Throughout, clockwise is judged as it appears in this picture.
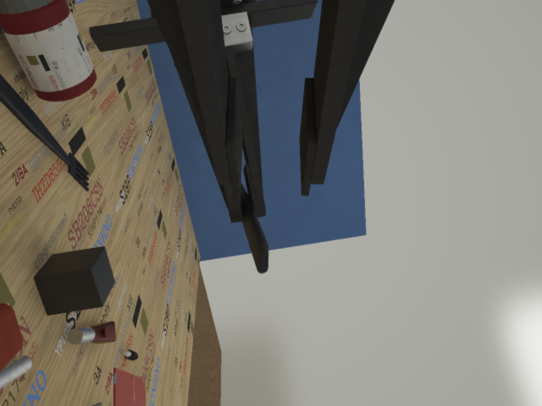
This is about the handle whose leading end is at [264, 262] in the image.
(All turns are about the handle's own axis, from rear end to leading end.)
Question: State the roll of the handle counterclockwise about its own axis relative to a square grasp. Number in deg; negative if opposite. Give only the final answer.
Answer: -10.3
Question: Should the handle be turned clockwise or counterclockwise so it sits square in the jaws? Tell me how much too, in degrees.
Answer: counterclockwise, 10.3°
